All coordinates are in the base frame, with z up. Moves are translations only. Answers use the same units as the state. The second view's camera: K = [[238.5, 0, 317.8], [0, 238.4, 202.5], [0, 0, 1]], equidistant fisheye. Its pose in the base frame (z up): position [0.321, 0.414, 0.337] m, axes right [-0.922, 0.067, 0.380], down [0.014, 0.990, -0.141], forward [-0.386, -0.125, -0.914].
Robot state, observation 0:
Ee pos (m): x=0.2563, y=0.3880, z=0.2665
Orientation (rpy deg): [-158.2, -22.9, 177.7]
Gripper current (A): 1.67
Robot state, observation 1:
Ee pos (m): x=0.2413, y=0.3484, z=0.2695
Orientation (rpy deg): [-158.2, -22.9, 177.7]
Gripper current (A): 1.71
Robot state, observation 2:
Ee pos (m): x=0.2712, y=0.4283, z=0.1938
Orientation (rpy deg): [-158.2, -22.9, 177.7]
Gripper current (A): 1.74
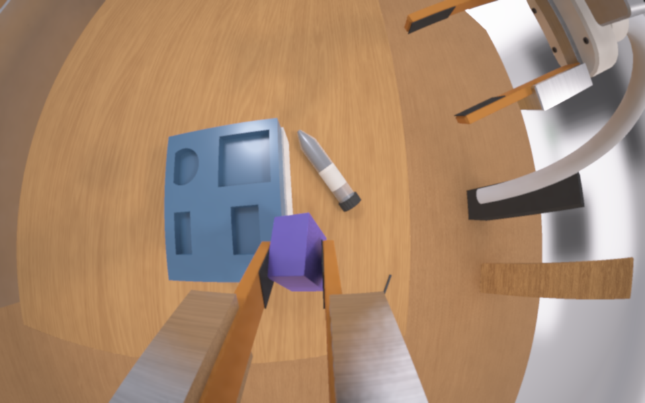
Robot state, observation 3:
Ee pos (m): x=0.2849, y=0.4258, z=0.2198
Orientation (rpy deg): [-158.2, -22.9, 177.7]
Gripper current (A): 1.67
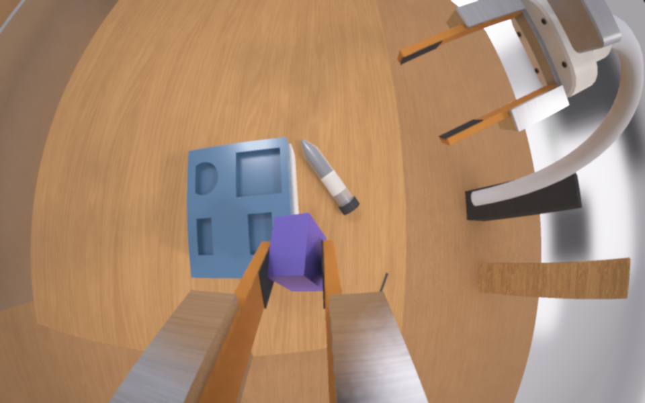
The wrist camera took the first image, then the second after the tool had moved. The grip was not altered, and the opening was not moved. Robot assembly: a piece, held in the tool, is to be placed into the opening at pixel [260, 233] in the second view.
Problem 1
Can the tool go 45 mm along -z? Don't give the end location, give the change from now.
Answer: x=0.0000, y=0.0000, z=-0.0450
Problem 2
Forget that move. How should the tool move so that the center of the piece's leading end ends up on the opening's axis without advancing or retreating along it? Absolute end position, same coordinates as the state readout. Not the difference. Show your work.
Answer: Now at x=0.2849, y=0.4258, z=0.2198
Move by x=0.0348, y=-0.0187, z=-0.0146
x: 0.2849 + 0.0348 = 0.3197
y: 0.4258 - 0.0187 = 0.4071
z: 0.2198 - 0.0146 = 0.2052
Final answer: x=0.3197, y=0.4071, z=0.2052
